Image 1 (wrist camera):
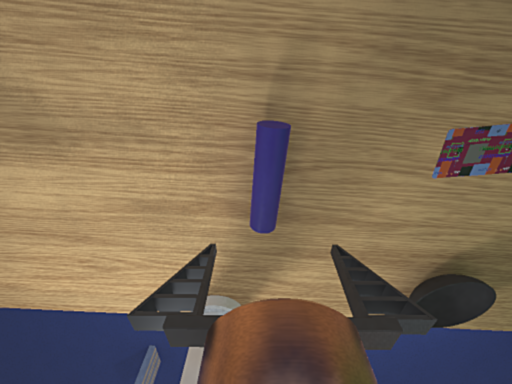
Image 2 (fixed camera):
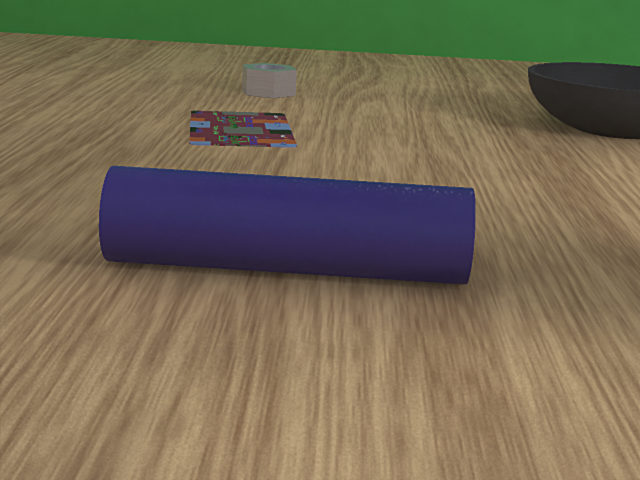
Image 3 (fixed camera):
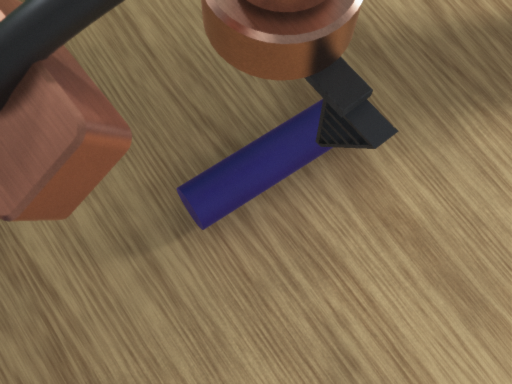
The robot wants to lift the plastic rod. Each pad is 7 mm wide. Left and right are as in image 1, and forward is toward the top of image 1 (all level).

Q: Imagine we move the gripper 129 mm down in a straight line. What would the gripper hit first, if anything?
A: The table
